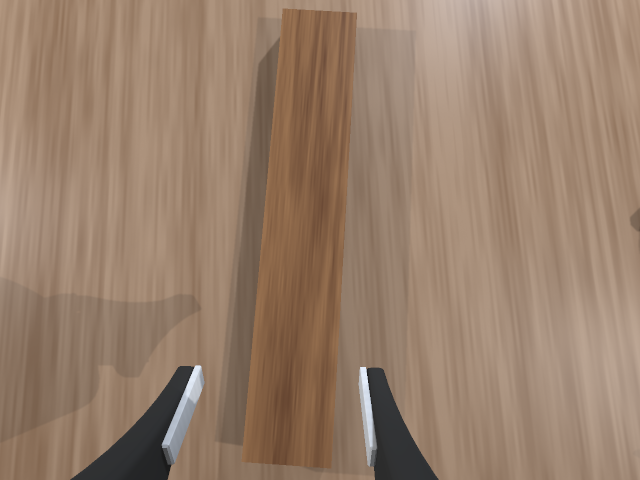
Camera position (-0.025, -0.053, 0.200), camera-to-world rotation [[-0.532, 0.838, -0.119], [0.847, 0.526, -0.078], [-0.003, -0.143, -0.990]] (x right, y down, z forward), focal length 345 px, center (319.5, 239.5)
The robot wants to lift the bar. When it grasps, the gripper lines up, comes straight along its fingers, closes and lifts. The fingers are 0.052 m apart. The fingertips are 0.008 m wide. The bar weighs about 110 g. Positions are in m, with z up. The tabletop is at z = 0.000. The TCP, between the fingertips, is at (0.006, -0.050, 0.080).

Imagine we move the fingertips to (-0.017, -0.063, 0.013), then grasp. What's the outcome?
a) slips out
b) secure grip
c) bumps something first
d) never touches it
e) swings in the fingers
b

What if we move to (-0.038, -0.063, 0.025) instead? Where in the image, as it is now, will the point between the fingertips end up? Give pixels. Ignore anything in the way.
(318, 256)

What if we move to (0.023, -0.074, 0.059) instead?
(211, 366)

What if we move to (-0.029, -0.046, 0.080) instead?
(345, 289)

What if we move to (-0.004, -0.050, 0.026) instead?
(305, 329)

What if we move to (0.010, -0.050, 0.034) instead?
(288, 357)

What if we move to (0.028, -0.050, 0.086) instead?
(239, 442)

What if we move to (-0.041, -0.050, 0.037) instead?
(345, 264)

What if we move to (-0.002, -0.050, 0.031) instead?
(302, 333)
